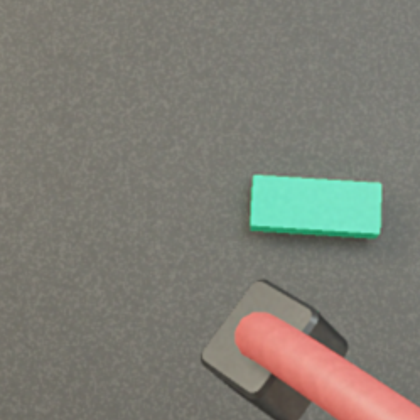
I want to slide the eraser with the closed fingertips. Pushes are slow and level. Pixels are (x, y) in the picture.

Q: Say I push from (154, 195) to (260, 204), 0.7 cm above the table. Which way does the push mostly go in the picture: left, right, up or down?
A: right

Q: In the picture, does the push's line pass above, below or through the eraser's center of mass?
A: Through it

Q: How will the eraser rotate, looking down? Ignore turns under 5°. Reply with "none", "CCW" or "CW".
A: none
